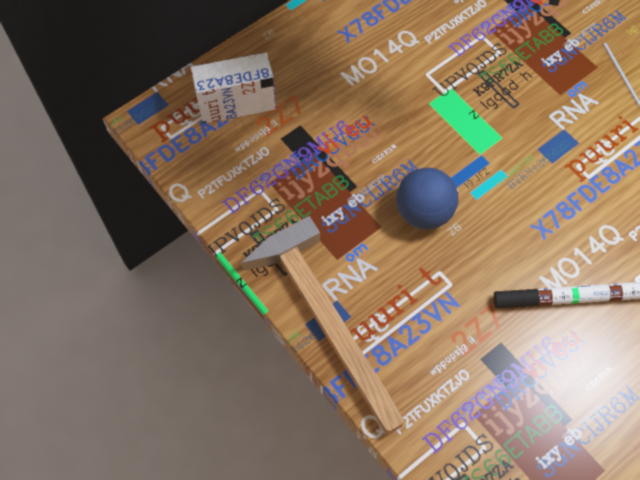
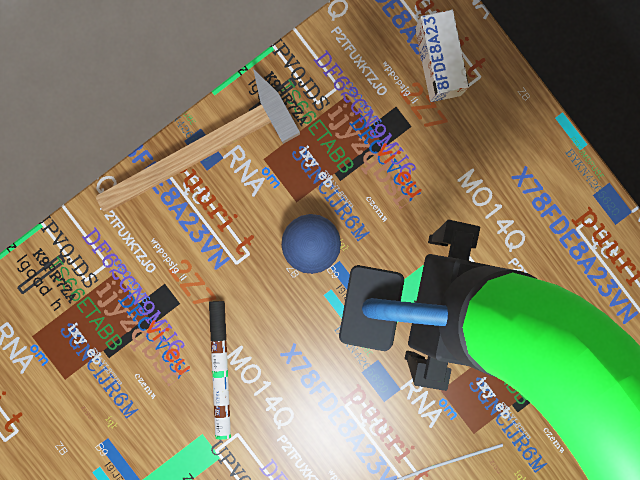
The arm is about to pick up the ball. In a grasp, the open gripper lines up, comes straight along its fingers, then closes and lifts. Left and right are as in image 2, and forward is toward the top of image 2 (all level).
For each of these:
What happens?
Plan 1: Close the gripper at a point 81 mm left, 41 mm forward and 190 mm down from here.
It's held firmly, and lifts cleanly.
